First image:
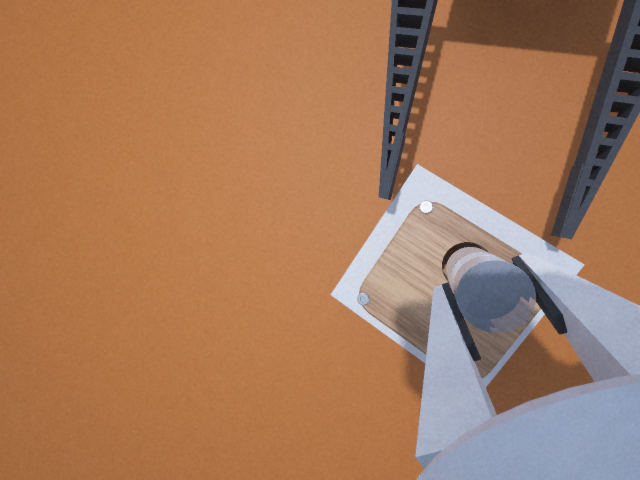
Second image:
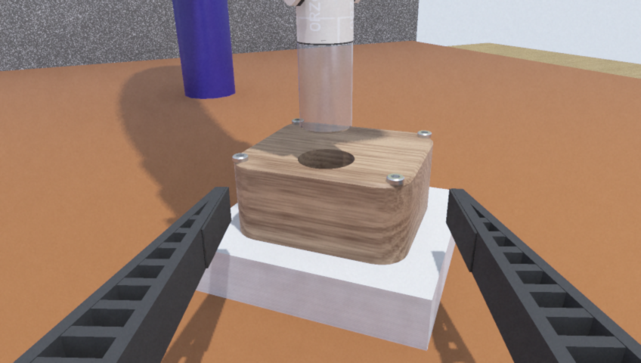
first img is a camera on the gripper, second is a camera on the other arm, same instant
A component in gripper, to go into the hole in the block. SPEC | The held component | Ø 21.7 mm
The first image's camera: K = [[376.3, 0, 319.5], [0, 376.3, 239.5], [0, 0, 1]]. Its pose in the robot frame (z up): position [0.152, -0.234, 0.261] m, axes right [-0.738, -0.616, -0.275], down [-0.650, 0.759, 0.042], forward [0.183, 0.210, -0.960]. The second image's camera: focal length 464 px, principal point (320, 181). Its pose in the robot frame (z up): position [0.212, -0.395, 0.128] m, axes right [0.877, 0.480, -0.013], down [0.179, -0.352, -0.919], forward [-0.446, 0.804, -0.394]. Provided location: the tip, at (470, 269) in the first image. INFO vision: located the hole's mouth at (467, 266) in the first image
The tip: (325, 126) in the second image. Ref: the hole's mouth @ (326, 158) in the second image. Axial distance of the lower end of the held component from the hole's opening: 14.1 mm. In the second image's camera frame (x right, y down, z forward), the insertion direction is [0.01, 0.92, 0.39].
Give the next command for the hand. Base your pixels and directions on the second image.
It's lined up and straight, so push it straight in.
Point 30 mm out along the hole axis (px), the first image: (474, 273)
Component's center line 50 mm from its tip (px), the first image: (486, 287)
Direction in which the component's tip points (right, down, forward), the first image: [0.27, -0.04, 0.96]
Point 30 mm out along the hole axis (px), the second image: (325, 88)
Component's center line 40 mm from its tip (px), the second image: (324, 25)
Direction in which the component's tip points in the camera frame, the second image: [0.01, 0.92, 0.40]
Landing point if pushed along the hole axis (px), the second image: (326, 158)
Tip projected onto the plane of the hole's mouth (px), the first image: (467, 266)
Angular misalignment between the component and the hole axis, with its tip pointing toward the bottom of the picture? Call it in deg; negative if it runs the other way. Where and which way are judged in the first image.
0.0
